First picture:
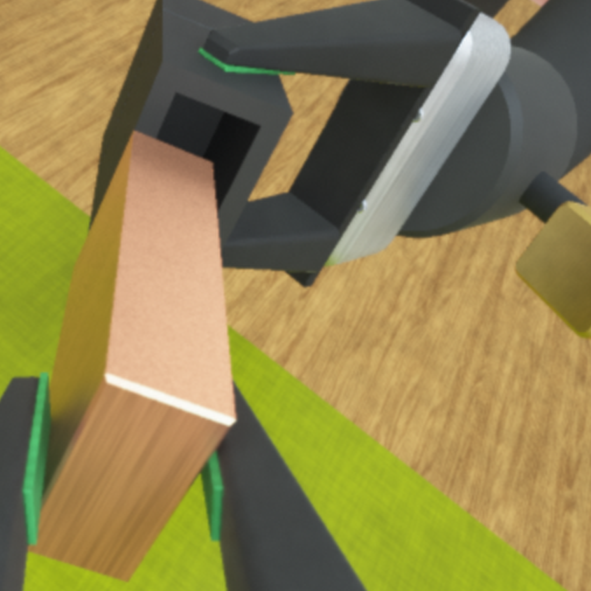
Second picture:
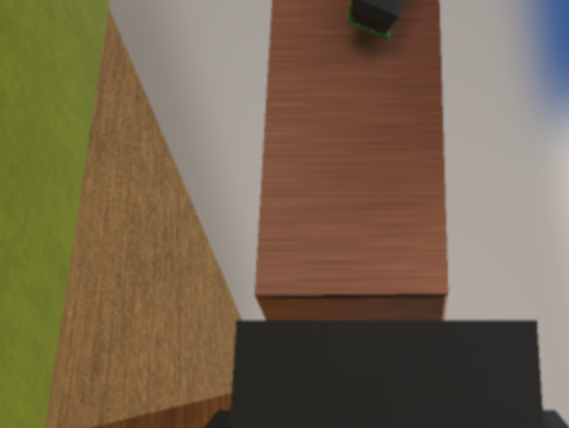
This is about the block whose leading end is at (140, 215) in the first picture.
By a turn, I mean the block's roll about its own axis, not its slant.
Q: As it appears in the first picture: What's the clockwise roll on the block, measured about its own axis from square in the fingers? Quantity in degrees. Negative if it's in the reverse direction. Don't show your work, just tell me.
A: +23

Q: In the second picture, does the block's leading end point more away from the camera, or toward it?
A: toward

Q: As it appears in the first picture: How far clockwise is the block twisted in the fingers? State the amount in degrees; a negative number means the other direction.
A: +23

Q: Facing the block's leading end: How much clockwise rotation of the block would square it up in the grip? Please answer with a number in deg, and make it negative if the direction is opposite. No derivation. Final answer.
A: +23

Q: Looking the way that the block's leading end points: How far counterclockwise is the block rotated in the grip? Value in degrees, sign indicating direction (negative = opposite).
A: -23
